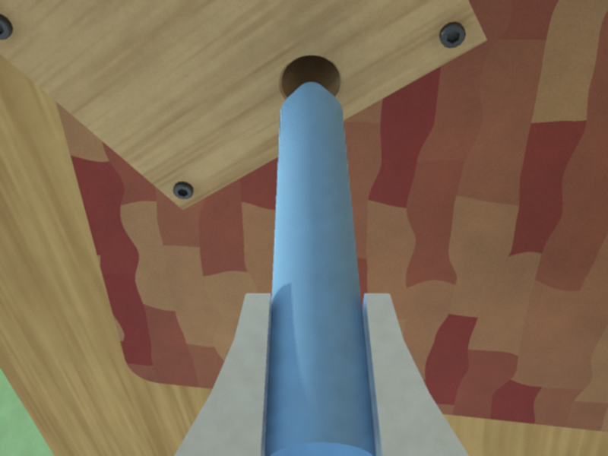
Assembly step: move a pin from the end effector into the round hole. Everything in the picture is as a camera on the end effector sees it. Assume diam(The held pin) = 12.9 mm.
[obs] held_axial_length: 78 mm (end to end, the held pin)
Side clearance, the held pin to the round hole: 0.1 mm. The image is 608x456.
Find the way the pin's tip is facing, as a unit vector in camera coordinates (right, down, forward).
[0.00, -0.71, 0.70]

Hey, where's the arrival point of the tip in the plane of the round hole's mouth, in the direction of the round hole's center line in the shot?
(310, 83)

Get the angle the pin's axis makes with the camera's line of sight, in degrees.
32

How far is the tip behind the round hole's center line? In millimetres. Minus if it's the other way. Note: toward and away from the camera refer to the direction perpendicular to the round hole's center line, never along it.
0.0

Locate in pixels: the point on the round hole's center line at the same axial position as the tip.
(311, 95)

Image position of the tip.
(311, 95)

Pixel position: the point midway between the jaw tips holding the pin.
(316, 310)

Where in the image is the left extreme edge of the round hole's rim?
(281, 84)

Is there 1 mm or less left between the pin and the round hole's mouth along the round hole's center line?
No

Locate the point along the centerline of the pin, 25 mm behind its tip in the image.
(312, 169)

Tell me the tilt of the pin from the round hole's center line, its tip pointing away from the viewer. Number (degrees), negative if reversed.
0

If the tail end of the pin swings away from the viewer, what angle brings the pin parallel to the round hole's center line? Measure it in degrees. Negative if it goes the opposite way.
0
